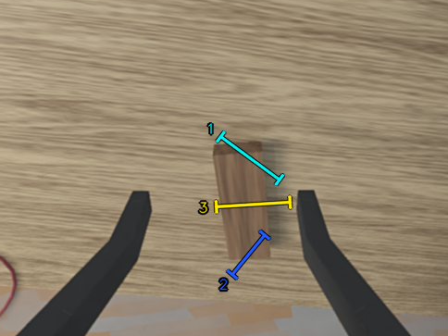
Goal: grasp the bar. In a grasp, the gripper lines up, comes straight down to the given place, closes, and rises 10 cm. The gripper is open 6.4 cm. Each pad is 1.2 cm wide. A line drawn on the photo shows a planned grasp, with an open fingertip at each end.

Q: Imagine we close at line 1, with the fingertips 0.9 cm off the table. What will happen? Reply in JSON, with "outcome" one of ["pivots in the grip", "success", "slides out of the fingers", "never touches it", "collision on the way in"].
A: {"outcome": "slides out of the fingers"}
